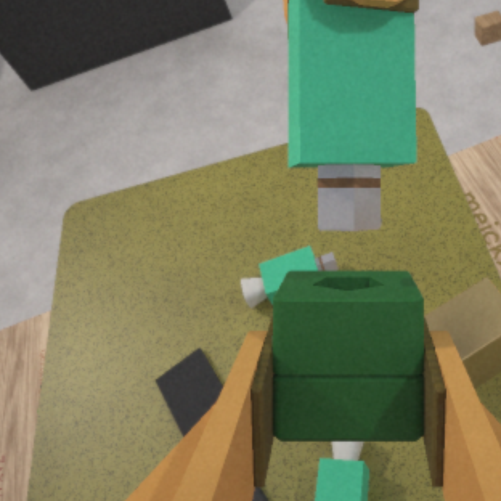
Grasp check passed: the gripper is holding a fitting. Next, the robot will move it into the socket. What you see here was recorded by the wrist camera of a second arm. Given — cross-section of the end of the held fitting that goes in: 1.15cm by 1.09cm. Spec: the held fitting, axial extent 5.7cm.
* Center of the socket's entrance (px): (348, 282)
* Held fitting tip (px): (347, 229)
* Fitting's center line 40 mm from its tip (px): (346, 12)
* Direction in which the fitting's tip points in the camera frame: [0.01, 1.00, -0.06]
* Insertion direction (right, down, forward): [0.00, 1.00, -0.01]
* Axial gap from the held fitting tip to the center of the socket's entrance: 10.5 mm
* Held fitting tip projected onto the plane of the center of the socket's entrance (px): (347, 286)
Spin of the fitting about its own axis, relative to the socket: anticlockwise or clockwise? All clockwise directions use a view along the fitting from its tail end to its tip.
Anticlockwise
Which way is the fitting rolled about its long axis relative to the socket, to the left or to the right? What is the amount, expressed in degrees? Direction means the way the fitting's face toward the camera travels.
Right, 11°
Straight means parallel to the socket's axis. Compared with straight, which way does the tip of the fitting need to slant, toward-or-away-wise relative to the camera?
Away from the camera
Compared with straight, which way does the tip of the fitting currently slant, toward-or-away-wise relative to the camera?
Toward the camera
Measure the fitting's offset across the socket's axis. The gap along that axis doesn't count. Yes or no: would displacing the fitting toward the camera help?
No
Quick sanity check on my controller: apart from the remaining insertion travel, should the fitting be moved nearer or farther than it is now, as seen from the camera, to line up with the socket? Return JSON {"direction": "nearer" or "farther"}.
{"direction": "farther"}
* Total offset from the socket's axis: 3.7 mm
